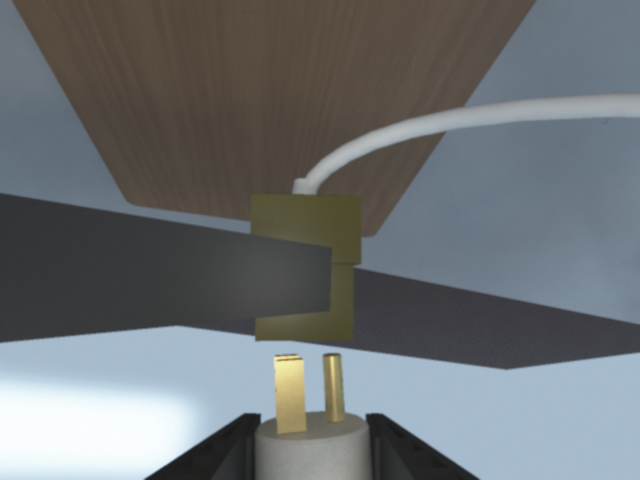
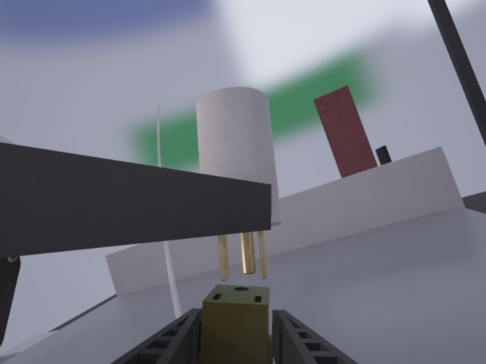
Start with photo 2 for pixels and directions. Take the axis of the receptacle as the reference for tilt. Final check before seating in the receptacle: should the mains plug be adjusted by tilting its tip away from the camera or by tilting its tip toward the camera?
It should be adjusted by tilting its tip 4° away from the camera.
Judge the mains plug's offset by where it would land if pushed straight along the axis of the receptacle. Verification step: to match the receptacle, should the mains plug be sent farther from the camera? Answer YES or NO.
NO
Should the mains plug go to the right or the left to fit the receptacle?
It should go to the left.
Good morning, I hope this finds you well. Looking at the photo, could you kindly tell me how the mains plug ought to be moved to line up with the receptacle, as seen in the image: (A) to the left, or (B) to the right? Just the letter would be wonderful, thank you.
A
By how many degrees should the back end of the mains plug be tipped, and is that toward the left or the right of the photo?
6°, toward the right.
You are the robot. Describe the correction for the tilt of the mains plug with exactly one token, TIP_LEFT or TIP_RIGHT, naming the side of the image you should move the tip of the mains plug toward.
TIP_LEFT
